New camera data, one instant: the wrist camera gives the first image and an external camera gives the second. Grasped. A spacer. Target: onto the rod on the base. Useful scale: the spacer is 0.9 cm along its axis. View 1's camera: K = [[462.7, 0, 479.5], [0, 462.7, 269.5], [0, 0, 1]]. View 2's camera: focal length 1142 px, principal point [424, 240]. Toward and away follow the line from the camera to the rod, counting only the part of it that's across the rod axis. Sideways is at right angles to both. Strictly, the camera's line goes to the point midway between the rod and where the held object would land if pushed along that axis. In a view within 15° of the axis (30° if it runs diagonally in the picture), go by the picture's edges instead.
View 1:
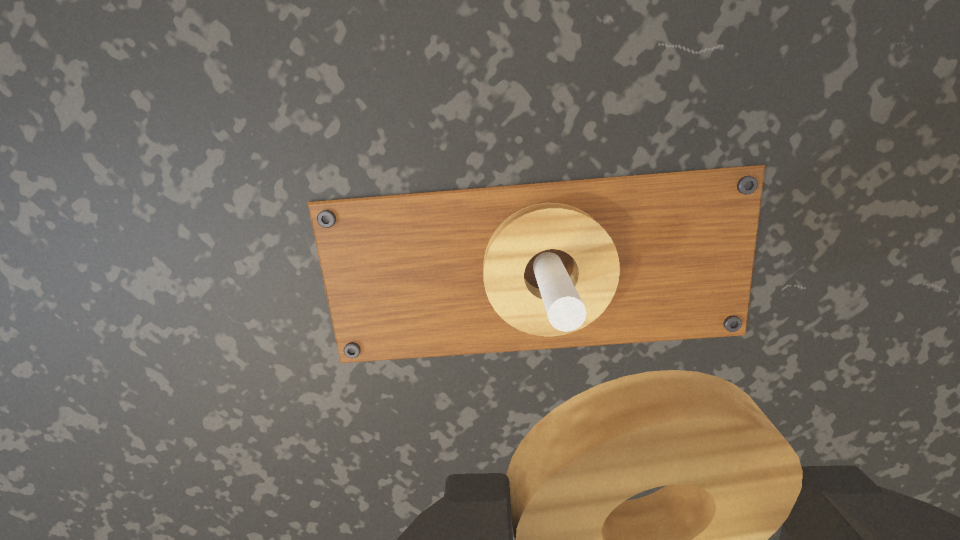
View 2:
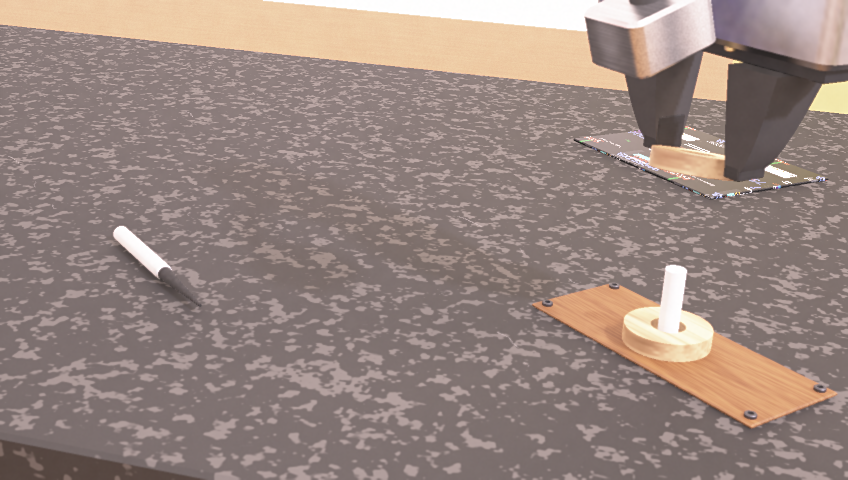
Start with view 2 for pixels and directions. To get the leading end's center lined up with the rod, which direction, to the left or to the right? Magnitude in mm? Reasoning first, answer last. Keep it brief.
Leading end at [694, 172], rod at [676, 269]
Gap along the axis ≈ 45.4 mm
Pushed straight on, it lands at [681, 264]
Its miss has a component of 4.5 px to the right
Scale that way ≈ 2.19 px/mm
Offset = 4.5 / 2.19 = 2.1 mm
Final answer: Left, 2.1 mm
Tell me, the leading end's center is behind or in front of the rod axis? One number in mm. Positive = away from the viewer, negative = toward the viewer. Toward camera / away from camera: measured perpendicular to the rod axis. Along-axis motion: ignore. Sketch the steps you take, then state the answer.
View 2: leading end at [694, 172], rod at [676, 269]
View 1: leading end at [634, 468], rod at [567, 314]
Let g be the gap along the axis, d the offset away from view 2's camera, and s the offset to the right in view 2
s ≈ 2.0 mm
In view 2 it looks 44.9 mm out along the axis: 0.93 g + 0.36 d = 44.9
In view 1 it looks 26.7 mm out along the axis: 0.45 g + 0.83 d + 0.33 s = 26.7
Solving: g = 45.7 mm, d = 6.6 mm
Final answer: +6.6
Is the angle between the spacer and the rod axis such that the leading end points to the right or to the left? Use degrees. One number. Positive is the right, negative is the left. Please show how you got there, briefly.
Leading end at [694, 172]
10 mm back along its center line: [698, 151]
If it were straight, that would be at [697, 151]
The difference has a component of 1.1 px to the right
At about 2.26 px/mm, that's 1.1 / 2.26 = 0.5 mm
Its rear end leans asin(0.5 / 10) = 3° that way, so its leading end points to the left
Final answer: -3
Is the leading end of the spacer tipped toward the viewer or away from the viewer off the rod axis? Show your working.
If it were straight, the spacer would be seen about 74° from end-on
It's seen about 86° from end-on
Its rear end leans 86 - 74 = 12° away from the viewer, so its leading end points toward the viewer
Final answer: Toward
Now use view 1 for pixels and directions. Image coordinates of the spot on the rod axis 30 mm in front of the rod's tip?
[594, 380]
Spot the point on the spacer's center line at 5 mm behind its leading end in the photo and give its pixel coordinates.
[647, 496]
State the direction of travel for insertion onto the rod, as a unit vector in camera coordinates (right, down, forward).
[0.01, -0.33, 0.94]
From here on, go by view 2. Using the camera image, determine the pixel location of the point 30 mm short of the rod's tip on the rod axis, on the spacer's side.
[684, 208]
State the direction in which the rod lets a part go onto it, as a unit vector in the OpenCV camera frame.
[-0.05, 0.93, 0.36]
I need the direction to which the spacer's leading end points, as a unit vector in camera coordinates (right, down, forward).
[-0.15, 0.97, 0.17]
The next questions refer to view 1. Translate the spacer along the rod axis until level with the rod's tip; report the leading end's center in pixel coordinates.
[579, 337]
